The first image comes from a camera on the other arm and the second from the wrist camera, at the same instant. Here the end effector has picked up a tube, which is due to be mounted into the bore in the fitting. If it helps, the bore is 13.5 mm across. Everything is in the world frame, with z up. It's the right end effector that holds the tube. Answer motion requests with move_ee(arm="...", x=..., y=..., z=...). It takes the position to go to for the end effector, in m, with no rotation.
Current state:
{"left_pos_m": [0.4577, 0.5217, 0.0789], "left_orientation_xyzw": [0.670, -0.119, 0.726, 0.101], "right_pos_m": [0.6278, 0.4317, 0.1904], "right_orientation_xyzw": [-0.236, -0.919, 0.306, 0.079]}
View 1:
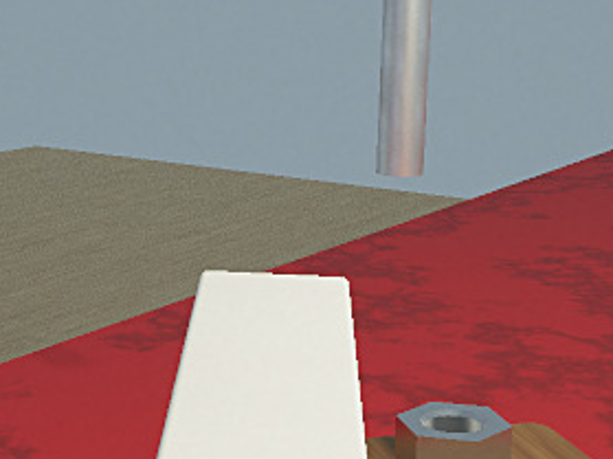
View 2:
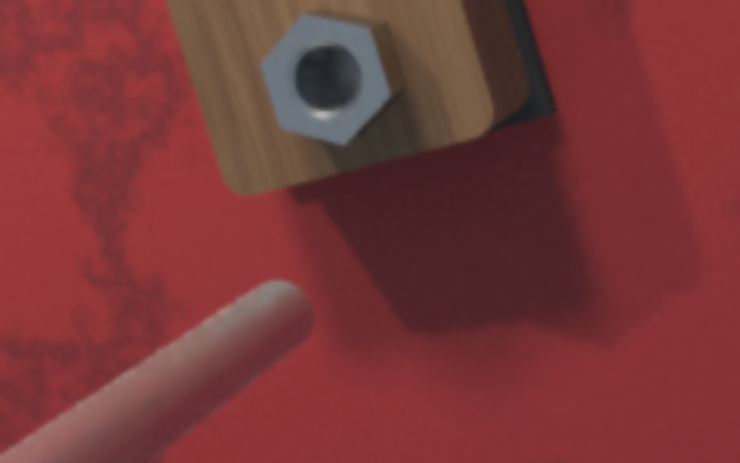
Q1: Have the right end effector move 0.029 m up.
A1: move_ee(arm="right", x=0.6278, y=0.4317, z=0.2194)
